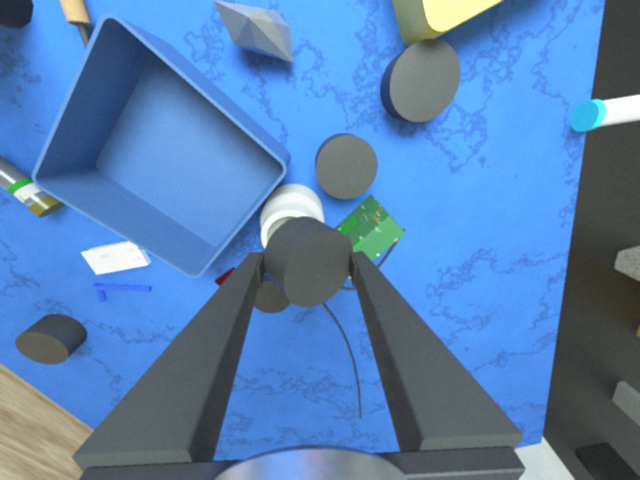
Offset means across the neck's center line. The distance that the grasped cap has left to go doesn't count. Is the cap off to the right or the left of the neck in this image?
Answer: The right
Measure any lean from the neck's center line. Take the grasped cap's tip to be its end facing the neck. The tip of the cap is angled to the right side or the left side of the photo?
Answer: It is angled to the left side.
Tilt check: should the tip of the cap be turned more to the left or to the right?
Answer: right
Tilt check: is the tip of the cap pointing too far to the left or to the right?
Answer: left
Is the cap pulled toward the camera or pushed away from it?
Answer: pulled
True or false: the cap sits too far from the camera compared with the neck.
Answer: False
